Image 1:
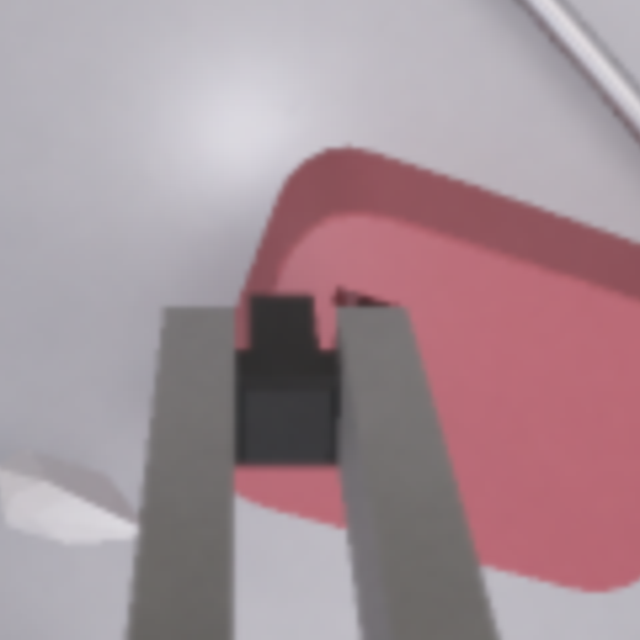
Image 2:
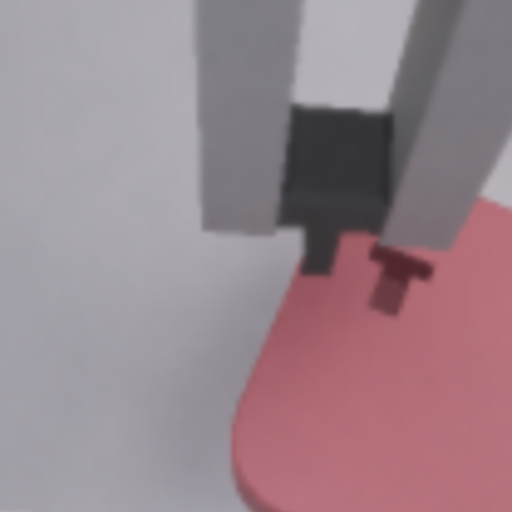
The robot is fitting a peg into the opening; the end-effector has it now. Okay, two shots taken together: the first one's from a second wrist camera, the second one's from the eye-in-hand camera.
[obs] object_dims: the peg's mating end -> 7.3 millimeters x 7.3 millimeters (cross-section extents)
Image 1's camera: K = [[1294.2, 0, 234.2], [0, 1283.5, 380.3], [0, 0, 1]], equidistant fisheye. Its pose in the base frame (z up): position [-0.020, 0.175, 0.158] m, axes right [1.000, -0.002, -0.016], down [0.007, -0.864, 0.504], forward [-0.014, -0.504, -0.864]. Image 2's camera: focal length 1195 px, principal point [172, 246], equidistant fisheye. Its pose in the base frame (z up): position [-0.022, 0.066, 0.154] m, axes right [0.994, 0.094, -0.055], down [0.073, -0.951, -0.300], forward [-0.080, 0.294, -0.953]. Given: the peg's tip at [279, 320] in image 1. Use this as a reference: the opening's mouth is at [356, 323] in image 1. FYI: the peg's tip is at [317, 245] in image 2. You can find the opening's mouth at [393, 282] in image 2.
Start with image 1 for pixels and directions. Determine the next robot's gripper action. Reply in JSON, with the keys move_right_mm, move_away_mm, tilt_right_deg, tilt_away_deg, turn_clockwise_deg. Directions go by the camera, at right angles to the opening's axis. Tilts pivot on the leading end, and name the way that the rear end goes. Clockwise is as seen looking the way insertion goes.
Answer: {"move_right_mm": 8.9, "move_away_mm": 3.4, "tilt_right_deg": -1, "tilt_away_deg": 3, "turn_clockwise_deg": 18}
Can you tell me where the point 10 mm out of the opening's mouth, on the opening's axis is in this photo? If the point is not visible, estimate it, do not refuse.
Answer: [362, 364]
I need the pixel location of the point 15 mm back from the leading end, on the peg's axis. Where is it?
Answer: [284, 380]
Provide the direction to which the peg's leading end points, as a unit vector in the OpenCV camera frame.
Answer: [0.00, -0.46, 0.89]
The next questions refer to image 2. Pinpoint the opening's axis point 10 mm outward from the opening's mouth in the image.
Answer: [404, 256]
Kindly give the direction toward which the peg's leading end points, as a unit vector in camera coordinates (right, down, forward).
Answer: [0.03, 0.34, 0.94]
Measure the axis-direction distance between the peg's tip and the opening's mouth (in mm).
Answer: 4.1 mm
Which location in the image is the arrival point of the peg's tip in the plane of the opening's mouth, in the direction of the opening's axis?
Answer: [315, 256]
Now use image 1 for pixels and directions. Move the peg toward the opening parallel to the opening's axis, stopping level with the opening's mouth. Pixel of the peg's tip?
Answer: [279, 304]
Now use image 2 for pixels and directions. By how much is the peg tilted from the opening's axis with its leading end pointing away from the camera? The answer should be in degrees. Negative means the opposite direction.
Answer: -3
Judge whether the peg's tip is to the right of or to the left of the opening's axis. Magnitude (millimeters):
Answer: Left, 9.5 mm
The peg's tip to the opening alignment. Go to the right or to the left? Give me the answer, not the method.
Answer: Right
